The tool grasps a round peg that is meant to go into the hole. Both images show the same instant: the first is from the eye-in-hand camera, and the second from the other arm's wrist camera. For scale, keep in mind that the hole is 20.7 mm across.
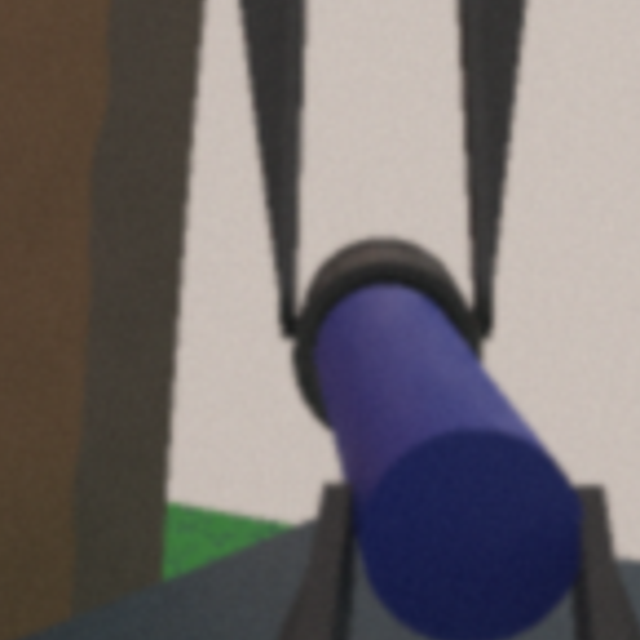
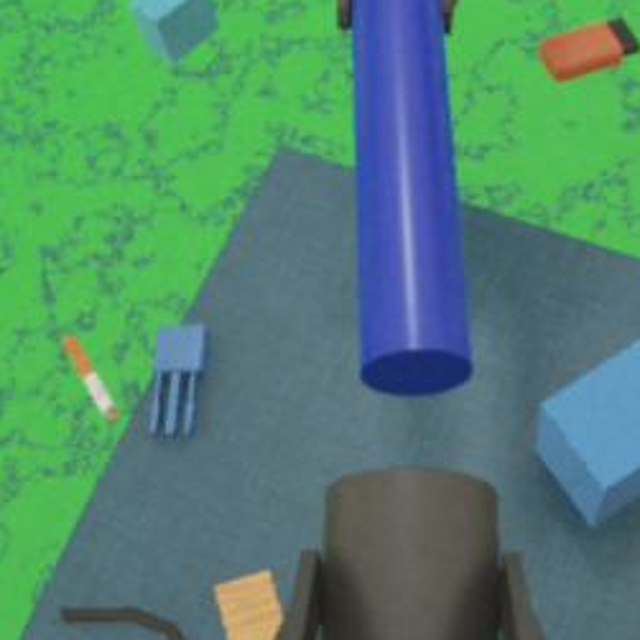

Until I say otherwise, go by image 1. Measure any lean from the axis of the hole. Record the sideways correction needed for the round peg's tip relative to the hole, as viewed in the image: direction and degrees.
Right, 3°

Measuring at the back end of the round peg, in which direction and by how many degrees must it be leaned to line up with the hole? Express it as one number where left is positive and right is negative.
+3°

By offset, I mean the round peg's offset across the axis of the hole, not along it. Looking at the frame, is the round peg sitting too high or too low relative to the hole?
Too high

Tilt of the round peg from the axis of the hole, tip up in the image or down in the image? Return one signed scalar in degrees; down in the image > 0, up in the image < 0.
-1

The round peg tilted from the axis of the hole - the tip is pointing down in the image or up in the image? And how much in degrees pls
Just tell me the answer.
up, 1°

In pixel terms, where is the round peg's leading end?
(385, 355)

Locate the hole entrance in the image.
(388, 357)

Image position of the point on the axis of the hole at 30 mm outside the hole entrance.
(392, 389)

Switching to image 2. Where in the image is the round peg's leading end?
(416, 373)

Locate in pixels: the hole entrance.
(411, 493)

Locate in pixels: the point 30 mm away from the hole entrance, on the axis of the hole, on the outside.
(413, 323)

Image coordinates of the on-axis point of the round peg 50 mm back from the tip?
(403, 130)

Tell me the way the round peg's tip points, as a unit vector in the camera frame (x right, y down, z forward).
[0.05, 0.88, -0.47]

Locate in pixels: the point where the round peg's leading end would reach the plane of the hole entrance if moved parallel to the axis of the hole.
(415, 488)

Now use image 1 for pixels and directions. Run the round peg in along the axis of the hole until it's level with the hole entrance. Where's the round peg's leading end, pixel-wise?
(383, 336)

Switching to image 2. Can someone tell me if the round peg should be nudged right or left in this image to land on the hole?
It should be nudged left.

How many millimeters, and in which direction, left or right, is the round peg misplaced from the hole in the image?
1 mm, right
